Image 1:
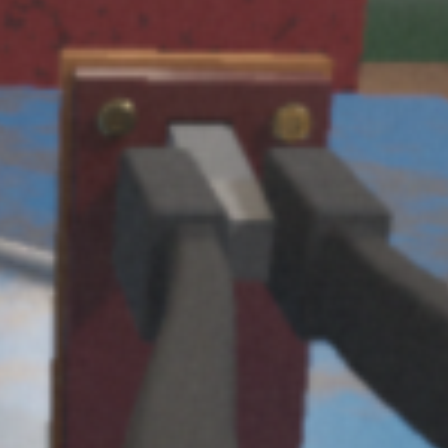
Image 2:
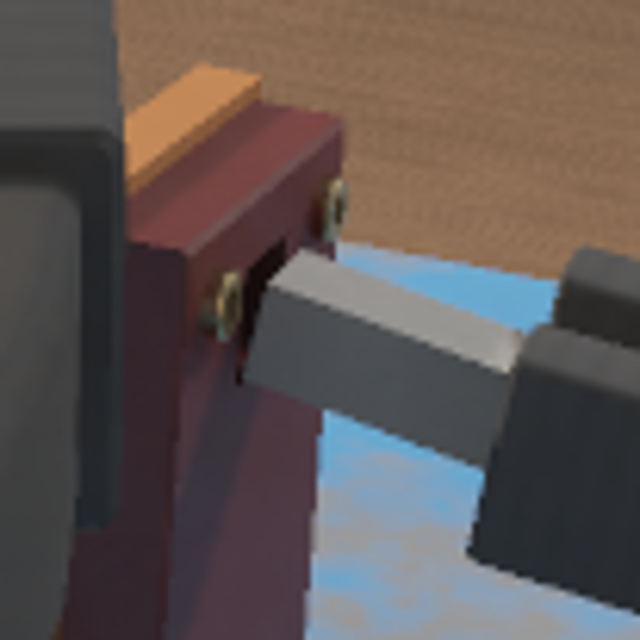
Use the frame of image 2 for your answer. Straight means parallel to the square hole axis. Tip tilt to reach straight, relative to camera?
5° away from the camera.
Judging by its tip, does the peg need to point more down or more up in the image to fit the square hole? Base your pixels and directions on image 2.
down
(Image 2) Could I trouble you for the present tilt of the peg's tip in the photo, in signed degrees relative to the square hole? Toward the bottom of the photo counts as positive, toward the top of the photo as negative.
-9°
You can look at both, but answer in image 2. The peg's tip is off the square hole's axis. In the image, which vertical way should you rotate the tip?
Down
